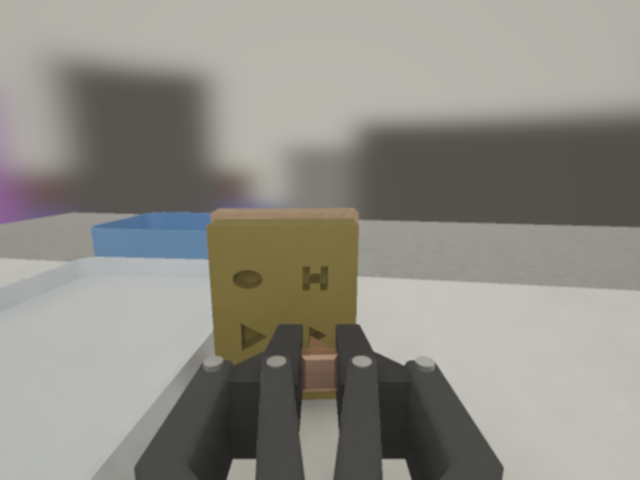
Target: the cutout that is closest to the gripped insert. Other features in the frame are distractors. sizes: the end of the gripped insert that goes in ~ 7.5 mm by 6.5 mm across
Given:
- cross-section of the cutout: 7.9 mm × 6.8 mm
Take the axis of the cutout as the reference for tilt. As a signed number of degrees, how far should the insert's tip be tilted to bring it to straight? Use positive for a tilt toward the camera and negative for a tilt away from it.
+13°
